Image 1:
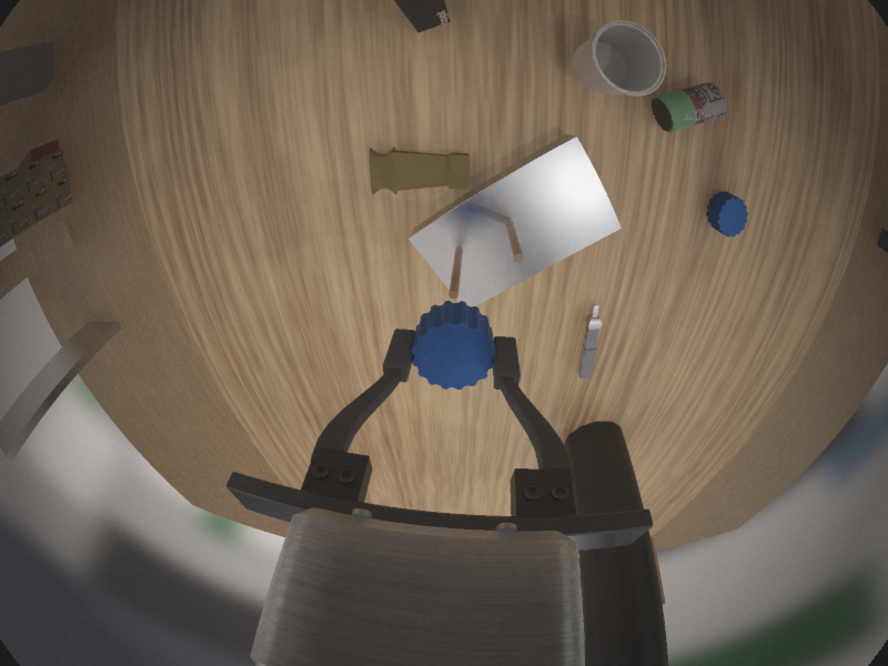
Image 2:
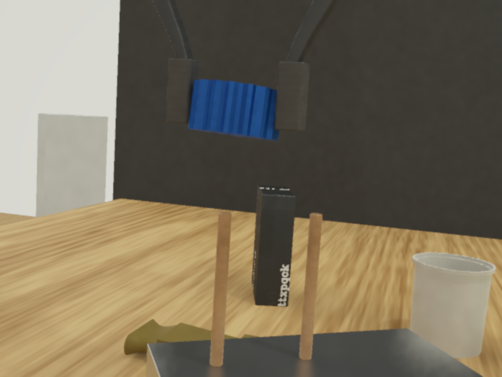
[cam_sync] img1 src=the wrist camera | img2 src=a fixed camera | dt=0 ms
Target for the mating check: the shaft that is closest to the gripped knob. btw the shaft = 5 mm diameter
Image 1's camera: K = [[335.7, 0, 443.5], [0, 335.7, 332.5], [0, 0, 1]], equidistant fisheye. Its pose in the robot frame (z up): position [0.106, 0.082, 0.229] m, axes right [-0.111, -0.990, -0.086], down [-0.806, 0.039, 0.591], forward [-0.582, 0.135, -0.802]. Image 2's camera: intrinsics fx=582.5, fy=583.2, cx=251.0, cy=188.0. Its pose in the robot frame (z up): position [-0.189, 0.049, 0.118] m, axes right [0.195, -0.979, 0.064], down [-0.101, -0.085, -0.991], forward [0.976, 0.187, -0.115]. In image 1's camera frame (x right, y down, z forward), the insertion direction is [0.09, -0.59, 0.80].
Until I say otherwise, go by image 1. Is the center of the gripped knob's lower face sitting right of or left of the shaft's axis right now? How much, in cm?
0.23 cm right

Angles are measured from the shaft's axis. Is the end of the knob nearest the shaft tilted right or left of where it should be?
left

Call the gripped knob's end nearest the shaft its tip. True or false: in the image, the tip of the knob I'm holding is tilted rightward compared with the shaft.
False

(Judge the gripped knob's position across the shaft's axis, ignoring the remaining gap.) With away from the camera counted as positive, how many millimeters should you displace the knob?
-2.2 mm

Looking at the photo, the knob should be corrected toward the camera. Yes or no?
Yes

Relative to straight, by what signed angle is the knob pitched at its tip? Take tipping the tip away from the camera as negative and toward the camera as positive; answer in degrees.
-4.3°

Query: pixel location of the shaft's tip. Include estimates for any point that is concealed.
(453, 295)

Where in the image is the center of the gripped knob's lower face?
(453, 334)

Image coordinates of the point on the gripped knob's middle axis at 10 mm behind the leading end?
(453, 347)

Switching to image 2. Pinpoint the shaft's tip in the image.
(225, 212)

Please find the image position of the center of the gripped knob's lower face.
(232, 134)

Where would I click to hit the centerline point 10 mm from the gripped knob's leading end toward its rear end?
(236, 107)

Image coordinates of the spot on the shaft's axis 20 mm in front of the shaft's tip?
(228, 160)

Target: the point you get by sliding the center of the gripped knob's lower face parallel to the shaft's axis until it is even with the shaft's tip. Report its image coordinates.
(228, 214)

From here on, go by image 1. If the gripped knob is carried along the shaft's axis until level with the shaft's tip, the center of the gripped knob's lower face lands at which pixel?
(457, 299)

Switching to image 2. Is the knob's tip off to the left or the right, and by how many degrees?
The left, 4.1°

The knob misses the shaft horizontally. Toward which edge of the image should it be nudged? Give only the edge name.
left
